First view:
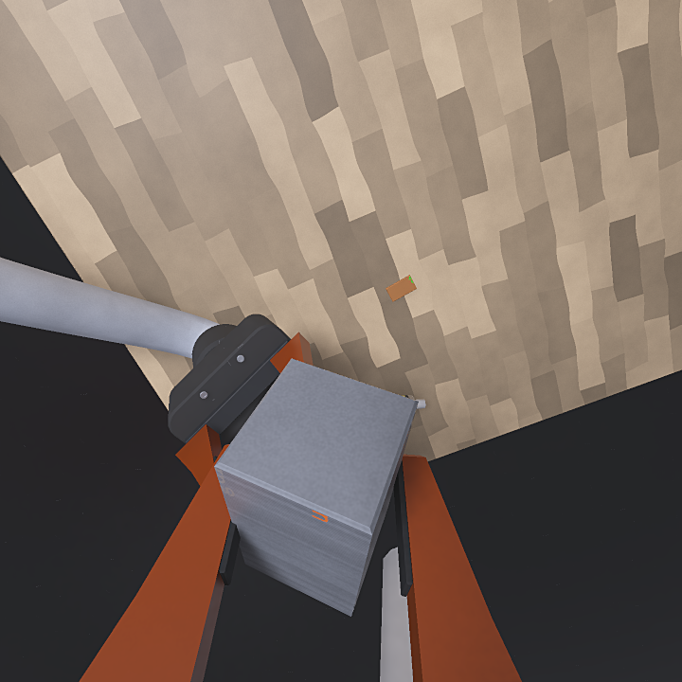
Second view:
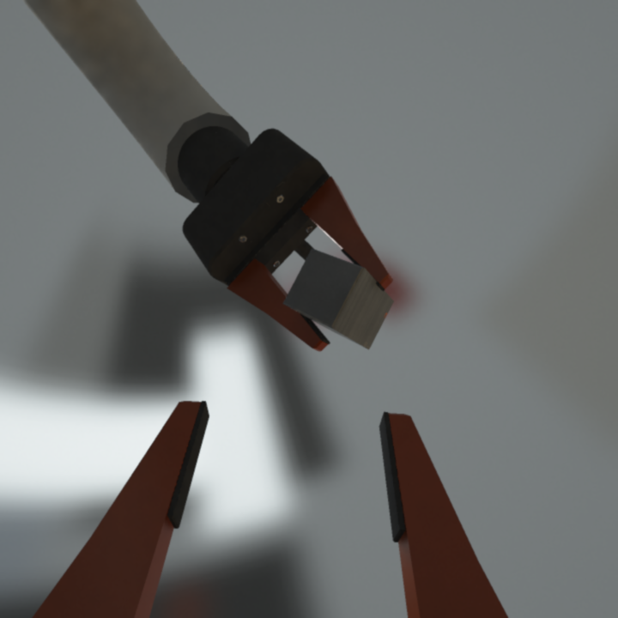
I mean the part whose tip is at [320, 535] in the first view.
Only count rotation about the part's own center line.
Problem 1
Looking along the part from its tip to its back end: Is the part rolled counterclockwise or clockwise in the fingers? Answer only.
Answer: Counterclockwise
